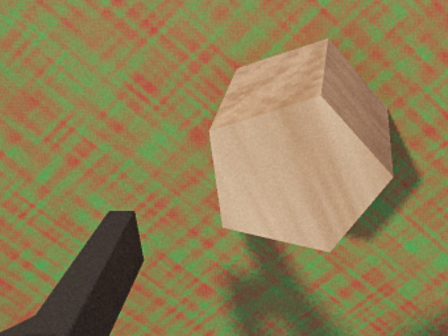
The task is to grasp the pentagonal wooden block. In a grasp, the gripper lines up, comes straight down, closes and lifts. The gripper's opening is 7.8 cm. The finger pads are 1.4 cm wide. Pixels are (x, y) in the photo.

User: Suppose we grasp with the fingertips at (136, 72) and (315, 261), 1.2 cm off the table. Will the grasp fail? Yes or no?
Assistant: Yes
